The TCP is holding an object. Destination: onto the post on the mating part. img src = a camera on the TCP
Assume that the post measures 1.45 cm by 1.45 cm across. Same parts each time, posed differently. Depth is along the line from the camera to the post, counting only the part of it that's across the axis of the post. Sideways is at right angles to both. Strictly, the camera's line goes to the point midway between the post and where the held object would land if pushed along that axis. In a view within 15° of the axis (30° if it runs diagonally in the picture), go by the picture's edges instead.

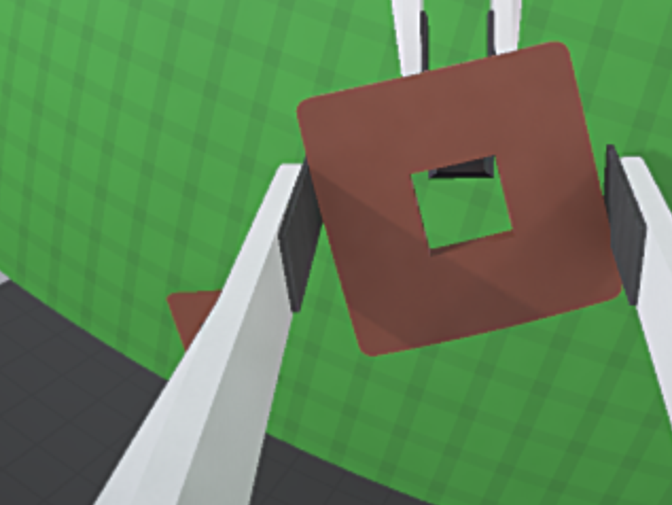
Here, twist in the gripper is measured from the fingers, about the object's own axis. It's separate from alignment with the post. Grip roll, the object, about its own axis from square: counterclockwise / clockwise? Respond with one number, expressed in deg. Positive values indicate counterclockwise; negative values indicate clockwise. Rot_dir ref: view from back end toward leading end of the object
12

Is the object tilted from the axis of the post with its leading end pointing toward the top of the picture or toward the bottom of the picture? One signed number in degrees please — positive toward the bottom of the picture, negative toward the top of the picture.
3

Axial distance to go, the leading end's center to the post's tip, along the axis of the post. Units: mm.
Hard to tell from nearly end-on: probably 28 to 45 mm. A look from the side would settle it.

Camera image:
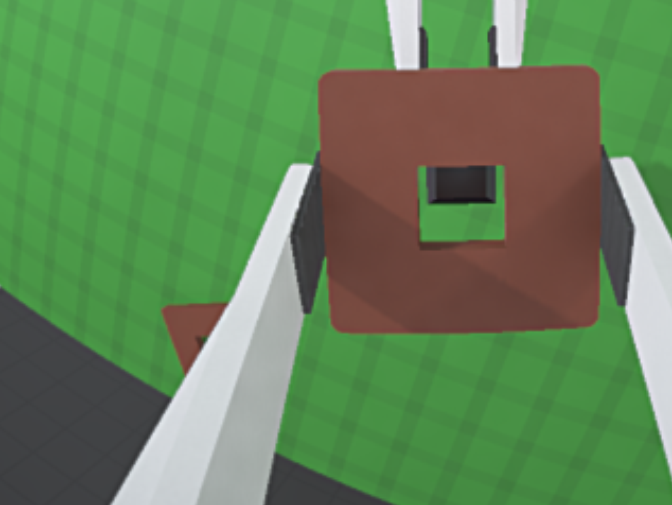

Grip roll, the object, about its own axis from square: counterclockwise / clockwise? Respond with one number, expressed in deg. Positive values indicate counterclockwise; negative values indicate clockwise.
0

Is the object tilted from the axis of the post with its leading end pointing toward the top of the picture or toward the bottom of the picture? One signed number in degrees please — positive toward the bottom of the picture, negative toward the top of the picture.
0

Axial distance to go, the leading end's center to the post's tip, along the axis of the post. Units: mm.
Hard to tell from nearly end-on: probably 19 to 35 mm. A look from the side would settle it.

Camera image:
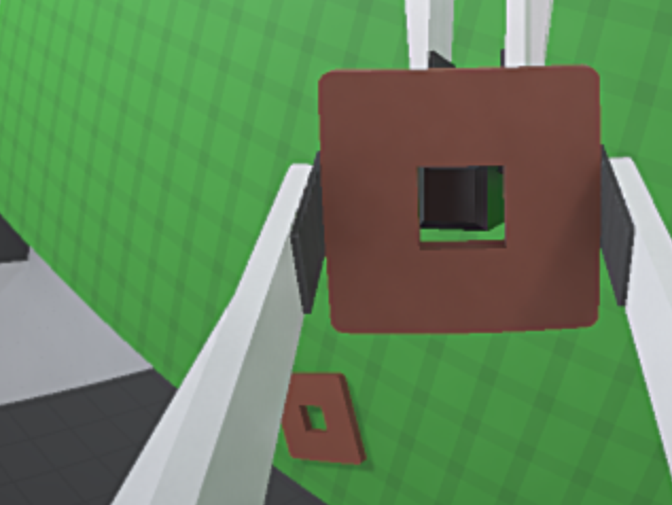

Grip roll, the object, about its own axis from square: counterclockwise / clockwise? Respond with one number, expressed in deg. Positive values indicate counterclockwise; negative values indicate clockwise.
0

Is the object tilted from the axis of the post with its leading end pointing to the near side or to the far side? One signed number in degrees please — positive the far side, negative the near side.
13
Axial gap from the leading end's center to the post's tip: 12 mm

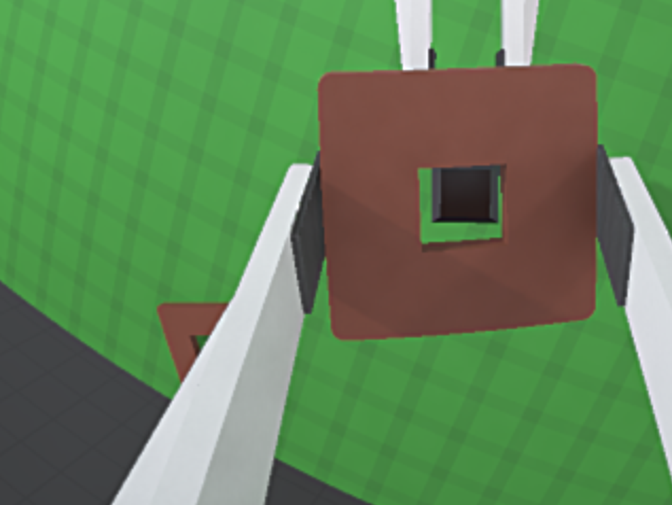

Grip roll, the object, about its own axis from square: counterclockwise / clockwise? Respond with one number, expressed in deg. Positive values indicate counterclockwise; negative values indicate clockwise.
0

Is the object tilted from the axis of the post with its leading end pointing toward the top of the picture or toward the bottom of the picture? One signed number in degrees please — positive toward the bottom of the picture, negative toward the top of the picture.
-1

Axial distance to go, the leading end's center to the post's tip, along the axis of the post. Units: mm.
Hard to tell from nearly end-on: probably 22 to 39 mm. A look from the side would settle it.

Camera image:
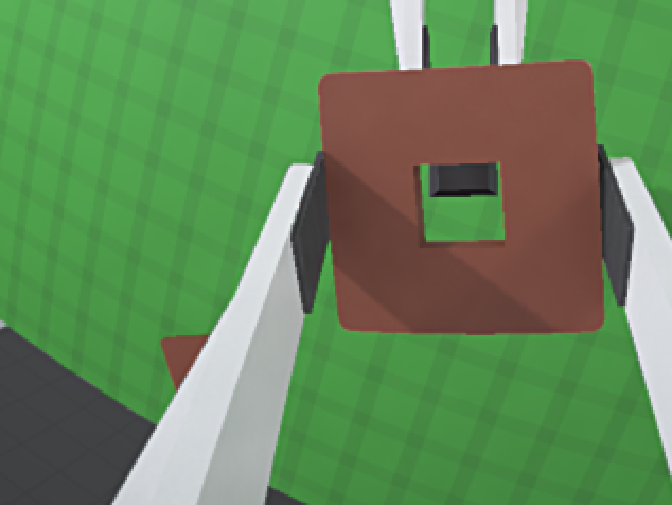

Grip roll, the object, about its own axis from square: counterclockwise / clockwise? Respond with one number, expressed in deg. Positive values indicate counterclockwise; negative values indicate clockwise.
2

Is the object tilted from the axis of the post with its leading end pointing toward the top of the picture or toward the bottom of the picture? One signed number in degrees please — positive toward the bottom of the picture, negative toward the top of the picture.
-2

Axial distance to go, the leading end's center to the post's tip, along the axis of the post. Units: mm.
Hard to tell from nearly end-on: probably 21 to 38 mm. A look from the side would settle it.

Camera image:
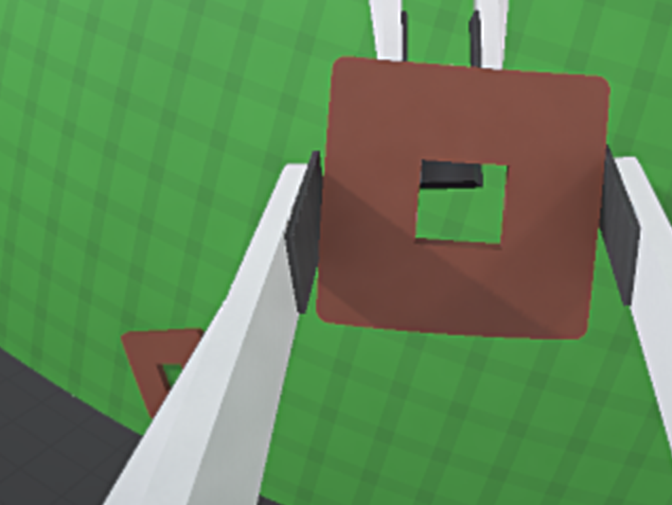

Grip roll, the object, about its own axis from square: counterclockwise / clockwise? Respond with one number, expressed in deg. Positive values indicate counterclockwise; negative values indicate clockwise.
-6

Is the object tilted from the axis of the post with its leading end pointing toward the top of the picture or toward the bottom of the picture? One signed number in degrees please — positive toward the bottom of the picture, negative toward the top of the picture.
0

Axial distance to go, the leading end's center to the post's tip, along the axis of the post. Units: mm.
Hard to tell from nearly end-on: probably 15 to 31 mm. A look from the side would settle it.

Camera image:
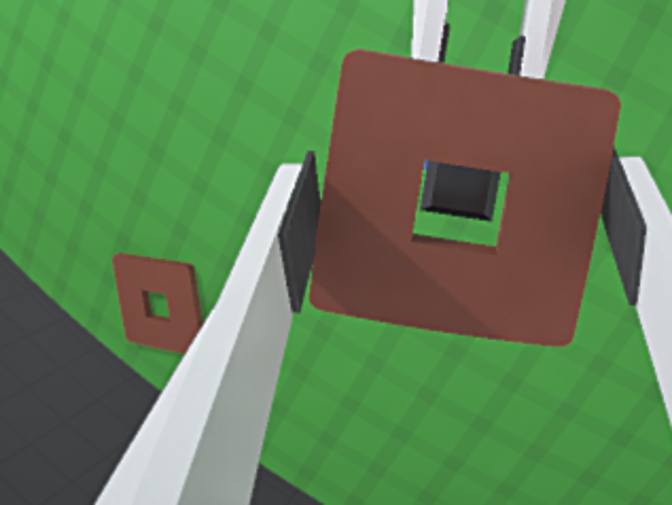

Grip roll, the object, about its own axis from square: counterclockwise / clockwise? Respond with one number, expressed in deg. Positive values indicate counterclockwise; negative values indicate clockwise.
-11

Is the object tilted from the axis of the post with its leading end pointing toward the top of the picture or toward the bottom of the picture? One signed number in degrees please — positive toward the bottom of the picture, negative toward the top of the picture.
0

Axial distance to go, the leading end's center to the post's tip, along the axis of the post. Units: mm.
Hard to tell from nearly end-on: probably 9 to 25 mm. A look from the side would settle it.

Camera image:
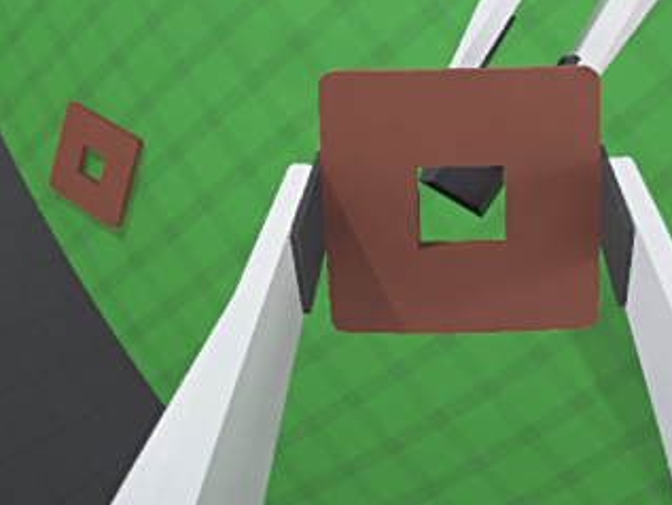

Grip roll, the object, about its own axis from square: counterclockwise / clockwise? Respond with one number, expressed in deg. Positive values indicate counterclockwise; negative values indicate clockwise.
0

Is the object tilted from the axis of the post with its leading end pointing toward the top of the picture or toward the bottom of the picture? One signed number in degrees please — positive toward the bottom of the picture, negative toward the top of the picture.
0

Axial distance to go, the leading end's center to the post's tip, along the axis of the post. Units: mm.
Hard to tell from nearly end-on: probably 8 to 24 mm. A look from the side would settle it.
